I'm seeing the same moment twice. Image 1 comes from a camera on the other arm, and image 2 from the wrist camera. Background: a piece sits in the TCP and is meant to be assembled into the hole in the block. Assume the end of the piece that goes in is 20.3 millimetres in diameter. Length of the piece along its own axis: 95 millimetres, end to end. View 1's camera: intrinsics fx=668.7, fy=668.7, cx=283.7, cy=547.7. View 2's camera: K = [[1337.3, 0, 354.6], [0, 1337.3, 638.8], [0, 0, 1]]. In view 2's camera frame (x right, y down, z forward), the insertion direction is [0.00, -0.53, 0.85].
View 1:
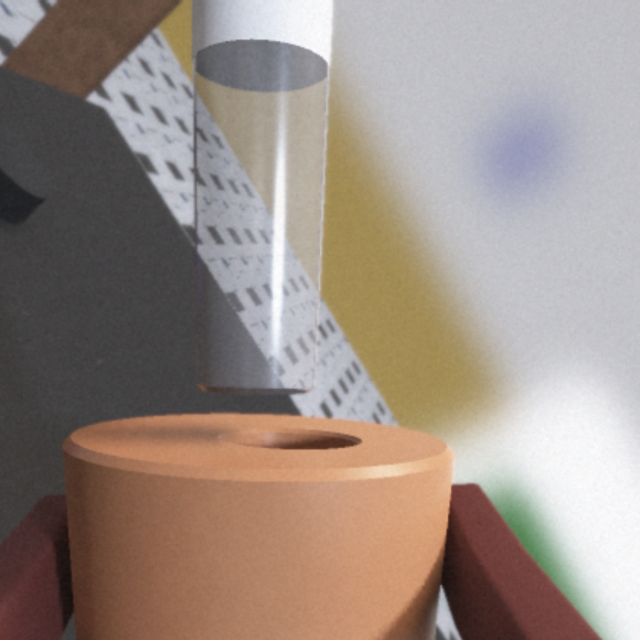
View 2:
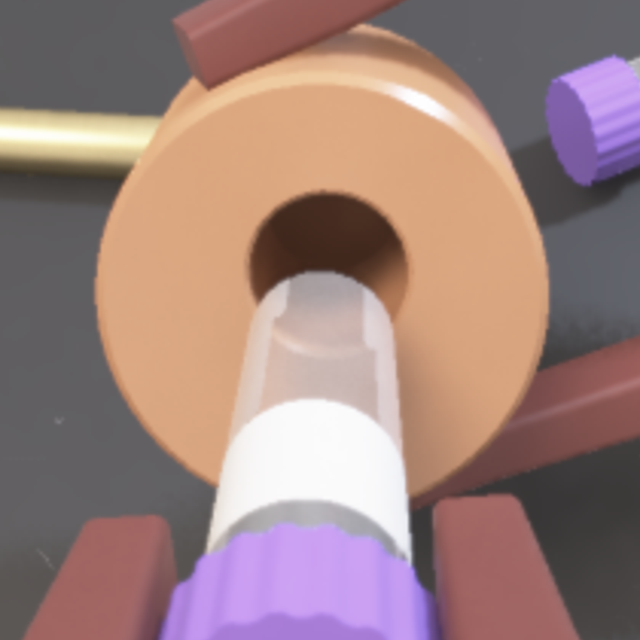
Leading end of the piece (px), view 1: (255, 390)
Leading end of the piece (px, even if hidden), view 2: (321, 341)
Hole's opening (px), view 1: (290, 438)
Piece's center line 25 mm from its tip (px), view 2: (317, 410)
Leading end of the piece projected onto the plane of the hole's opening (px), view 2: (322, 323)
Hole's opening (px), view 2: (328, 277)
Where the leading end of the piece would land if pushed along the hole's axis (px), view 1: (254, 434)
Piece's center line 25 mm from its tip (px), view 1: (258, 229)
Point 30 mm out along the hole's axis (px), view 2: (324, 350)

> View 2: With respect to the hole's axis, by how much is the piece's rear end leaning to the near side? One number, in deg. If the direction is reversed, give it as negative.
0

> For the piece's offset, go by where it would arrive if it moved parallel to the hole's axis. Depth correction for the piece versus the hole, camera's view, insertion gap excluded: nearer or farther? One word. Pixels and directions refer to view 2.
nearer

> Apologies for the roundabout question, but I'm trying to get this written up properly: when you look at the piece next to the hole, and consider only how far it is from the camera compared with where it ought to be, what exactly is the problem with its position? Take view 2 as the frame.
It's too far from the camera
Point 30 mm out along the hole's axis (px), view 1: (296, 244)
